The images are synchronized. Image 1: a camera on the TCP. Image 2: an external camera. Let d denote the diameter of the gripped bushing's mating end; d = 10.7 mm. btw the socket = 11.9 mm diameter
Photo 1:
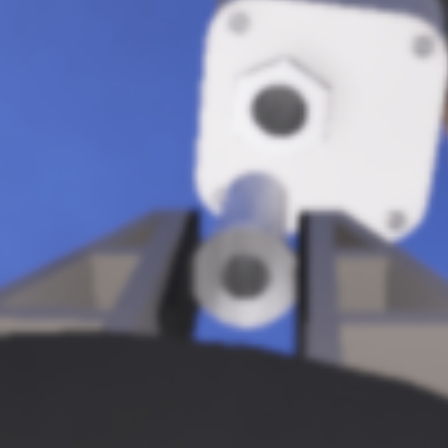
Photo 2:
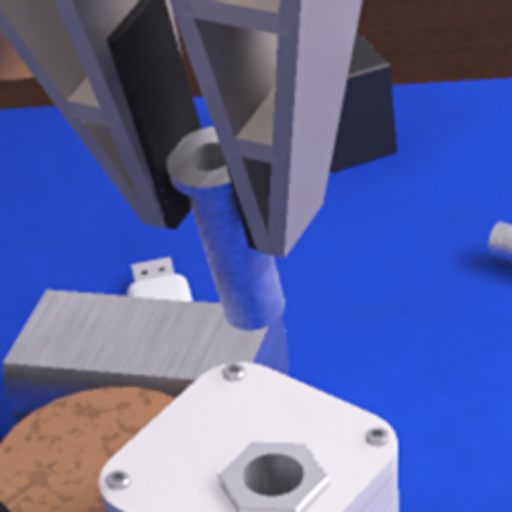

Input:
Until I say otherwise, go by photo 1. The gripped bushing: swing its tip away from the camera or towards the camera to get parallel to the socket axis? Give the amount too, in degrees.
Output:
8° towards
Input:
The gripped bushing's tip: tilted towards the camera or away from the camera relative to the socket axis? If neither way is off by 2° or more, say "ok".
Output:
Away
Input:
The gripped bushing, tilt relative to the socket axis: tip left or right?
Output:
Left
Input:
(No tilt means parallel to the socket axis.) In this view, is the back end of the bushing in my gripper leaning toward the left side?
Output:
No
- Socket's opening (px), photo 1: [279, 111]
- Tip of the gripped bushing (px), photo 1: [256, 201]
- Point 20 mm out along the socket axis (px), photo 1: [267, 153]
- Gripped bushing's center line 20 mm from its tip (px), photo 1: [249, 247]
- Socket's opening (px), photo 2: [273, 474]
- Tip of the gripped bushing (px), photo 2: [254, 308]
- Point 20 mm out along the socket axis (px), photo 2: [264, 394]
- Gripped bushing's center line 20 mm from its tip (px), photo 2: [228, 214]
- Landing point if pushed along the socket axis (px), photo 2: [272, 473]
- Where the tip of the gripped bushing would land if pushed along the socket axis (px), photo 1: [281, 111]
